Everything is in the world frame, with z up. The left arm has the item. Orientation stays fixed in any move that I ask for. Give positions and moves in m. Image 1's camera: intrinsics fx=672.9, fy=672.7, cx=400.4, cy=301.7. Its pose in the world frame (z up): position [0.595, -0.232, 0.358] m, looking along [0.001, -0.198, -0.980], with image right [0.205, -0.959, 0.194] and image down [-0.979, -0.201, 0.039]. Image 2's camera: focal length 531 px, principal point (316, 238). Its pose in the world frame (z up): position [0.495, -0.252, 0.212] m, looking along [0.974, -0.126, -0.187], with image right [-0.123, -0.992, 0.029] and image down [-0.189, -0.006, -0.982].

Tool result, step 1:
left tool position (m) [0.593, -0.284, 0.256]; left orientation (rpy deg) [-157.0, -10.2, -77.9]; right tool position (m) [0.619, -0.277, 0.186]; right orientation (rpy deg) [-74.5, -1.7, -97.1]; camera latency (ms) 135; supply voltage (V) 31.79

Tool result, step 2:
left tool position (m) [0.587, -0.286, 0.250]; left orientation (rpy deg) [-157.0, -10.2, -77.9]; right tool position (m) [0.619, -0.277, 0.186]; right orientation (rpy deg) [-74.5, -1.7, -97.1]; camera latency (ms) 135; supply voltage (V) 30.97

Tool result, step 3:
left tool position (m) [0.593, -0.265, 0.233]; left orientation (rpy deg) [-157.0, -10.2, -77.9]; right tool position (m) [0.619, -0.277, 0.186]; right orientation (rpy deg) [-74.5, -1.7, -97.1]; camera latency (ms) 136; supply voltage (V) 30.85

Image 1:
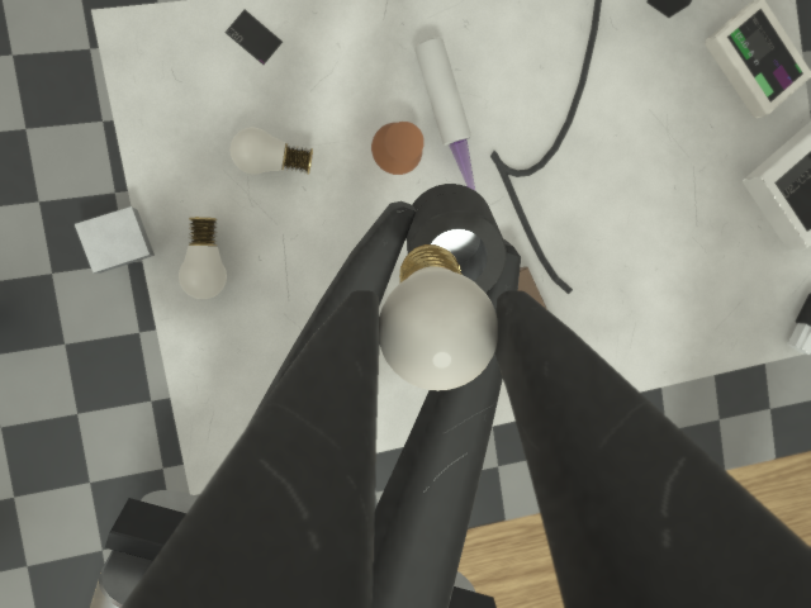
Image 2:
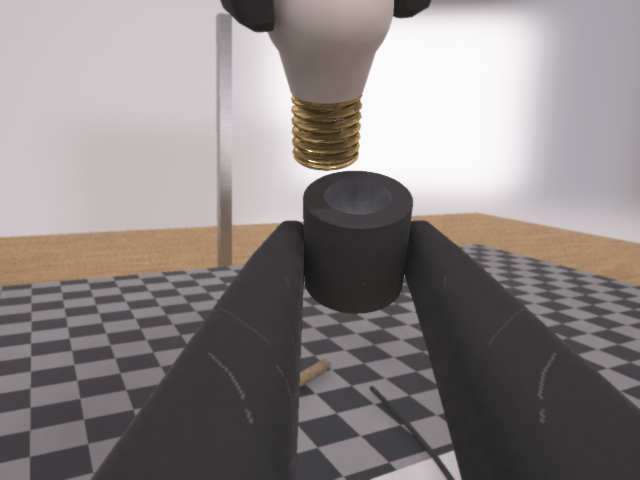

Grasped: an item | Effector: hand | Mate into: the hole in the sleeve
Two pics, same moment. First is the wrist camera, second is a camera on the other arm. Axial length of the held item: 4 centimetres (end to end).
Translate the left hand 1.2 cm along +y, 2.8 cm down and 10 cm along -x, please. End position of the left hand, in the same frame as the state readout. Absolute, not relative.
[0.493, -0.253, 0.205]

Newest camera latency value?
136 ms

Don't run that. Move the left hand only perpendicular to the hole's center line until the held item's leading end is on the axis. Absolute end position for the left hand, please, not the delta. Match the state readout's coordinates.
[0.594, -0.272, 0.234]
